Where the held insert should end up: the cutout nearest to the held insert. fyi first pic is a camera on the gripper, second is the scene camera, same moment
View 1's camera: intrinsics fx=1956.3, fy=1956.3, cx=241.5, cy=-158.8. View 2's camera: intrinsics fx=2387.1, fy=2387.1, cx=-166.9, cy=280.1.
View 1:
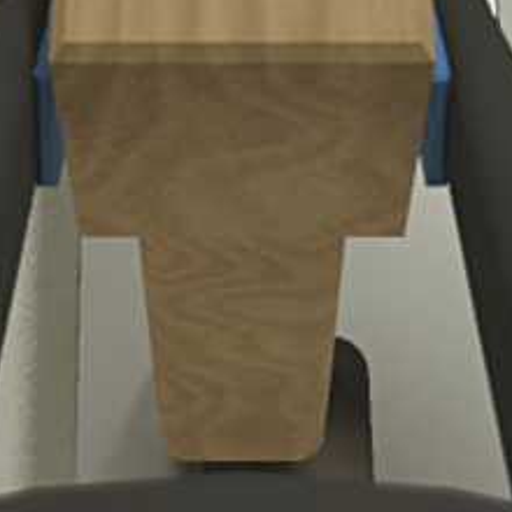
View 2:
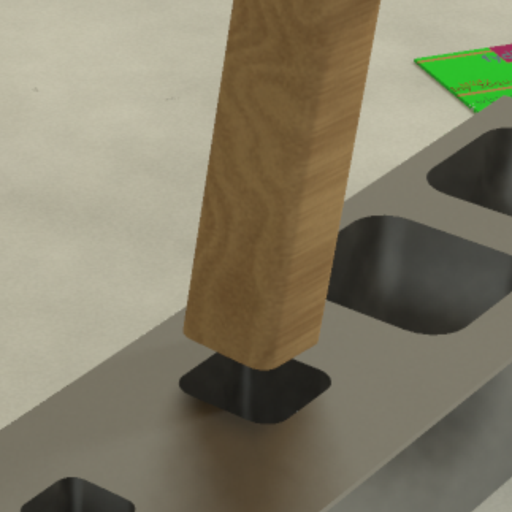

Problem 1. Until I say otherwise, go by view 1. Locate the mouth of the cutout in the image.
(280, 427)
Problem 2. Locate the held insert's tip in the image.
(242, 379)
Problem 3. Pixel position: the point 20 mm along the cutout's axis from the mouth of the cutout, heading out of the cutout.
(275, 382)
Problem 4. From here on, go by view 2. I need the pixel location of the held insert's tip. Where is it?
(250, 335)
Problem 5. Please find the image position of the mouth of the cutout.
(254, 382)
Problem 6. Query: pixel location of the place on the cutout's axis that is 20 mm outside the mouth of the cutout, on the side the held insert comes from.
(262, 274)
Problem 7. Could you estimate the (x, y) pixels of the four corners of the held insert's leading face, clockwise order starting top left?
(175, 332), (237, 298), (325, 338), (264, 374)
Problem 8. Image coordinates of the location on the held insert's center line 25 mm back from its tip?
(273, 196)
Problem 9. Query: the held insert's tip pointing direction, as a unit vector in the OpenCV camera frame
[-0.06, 0.88, 0.47]
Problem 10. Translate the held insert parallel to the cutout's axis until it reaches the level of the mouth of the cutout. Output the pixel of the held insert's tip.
(248, 363)
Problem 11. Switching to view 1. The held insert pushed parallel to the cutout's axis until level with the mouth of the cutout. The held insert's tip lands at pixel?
(244, 391)
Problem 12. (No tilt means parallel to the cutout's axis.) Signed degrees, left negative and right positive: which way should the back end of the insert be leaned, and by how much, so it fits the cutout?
-2.5°
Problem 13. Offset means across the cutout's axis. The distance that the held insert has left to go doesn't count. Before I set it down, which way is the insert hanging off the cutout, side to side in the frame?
Left
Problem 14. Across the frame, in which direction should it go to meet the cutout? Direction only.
right
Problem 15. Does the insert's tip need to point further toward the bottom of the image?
No
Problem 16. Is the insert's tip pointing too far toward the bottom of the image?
Yes
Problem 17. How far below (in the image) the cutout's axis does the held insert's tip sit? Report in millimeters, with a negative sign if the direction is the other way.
-3.9
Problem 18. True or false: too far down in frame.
False
